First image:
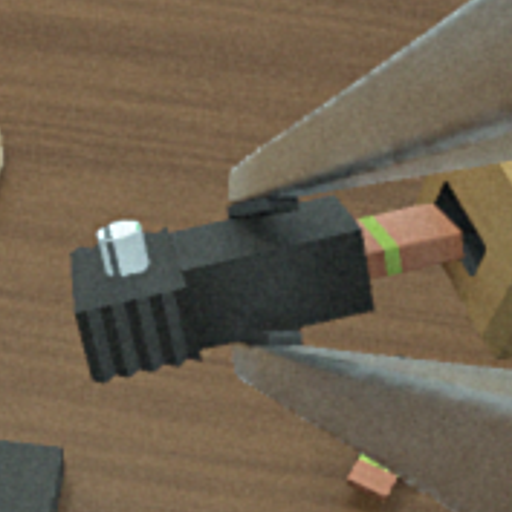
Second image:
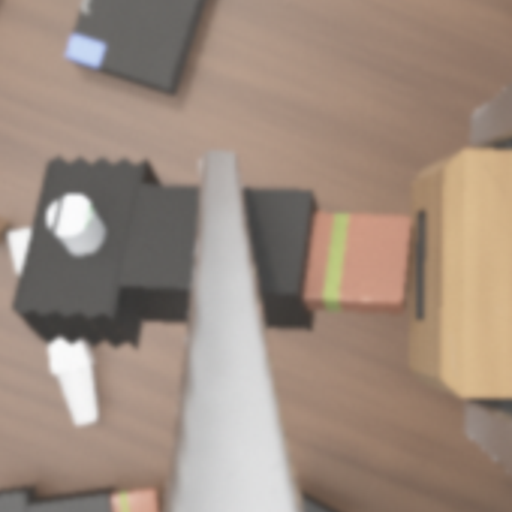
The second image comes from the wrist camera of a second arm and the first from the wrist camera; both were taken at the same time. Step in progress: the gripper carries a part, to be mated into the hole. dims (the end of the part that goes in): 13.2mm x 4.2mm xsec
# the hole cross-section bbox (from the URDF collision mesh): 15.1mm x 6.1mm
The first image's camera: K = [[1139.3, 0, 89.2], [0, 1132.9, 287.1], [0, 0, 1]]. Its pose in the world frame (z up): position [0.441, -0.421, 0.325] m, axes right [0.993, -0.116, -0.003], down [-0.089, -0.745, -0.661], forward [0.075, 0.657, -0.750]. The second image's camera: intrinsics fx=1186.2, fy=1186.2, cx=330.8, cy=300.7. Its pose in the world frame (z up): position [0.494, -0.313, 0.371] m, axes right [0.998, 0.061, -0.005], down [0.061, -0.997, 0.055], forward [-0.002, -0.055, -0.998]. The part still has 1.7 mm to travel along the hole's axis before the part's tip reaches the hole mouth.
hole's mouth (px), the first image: [458, 228]
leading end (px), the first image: [447, 229]
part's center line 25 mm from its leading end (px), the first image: [272, 269]
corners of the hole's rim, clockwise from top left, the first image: [445, 177], [488, 248], [472, 280], [431, 209]
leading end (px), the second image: [408, 265]
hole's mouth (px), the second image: [420, 265]
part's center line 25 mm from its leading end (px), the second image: [230, 257]
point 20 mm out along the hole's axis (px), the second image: [273, 262]
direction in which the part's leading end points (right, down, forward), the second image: [0.98, 0.05, -0.18]
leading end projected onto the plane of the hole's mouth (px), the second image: [420, 265]
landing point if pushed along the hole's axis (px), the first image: [457, 229]
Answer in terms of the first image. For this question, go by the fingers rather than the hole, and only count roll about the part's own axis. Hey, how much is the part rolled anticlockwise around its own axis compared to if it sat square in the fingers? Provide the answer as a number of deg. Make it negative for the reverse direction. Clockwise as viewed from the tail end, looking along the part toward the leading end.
-22
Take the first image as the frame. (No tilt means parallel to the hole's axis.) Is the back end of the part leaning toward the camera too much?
No
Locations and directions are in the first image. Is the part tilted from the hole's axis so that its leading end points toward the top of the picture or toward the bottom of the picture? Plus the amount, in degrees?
up, 12 deg
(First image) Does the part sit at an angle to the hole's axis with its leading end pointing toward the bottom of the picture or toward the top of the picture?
up
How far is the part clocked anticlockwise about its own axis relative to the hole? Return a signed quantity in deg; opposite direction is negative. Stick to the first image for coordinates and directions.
25
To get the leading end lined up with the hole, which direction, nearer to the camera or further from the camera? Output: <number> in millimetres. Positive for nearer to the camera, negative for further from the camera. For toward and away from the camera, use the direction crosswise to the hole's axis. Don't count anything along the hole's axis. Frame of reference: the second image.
0.3
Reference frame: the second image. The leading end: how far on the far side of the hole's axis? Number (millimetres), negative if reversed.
0.3
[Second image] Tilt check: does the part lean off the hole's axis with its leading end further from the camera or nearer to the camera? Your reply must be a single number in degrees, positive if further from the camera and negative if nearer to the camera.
-18
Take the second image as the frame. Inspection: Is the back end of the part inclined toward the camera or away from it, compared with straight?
The back end is inclined 18° away from the camera.
